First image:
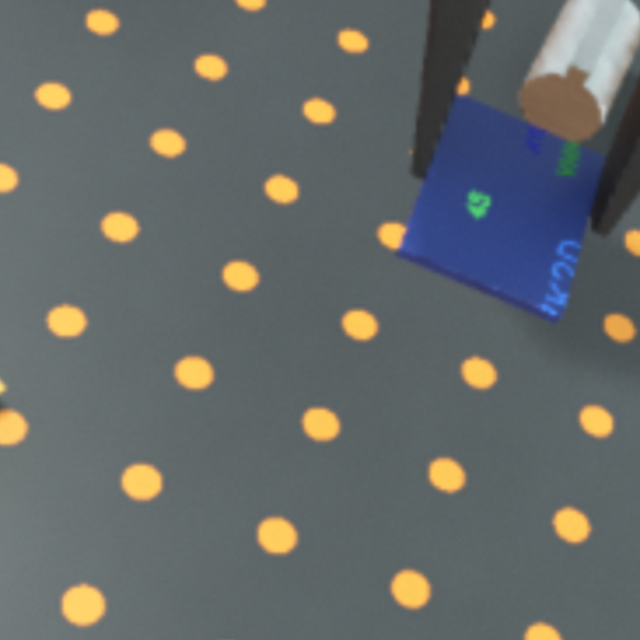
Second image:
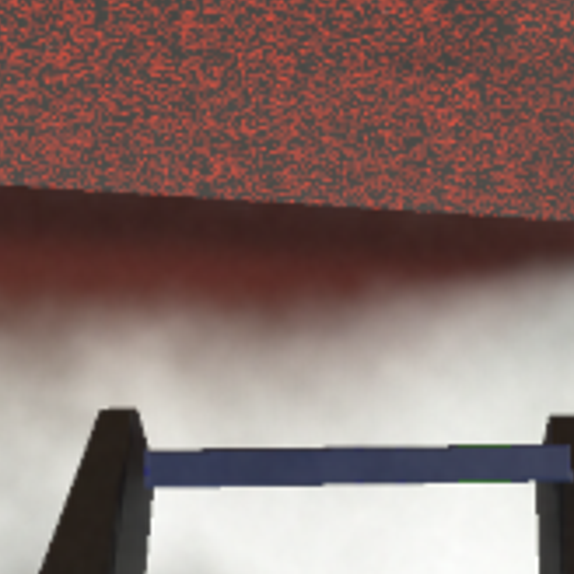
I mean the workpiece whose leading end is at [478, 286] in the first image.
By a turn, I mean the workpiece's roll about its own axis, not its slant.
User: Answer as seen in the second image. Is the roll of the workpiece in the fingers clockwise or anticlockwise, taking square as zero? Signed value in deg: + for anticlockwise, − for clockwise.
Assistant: 2

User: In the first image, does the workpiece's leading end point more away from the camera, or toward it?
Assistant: toward

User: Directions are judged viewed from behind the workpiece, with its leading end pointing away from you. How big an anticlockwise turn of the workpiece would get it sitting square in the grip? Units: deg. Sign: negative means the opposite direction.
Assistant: -2
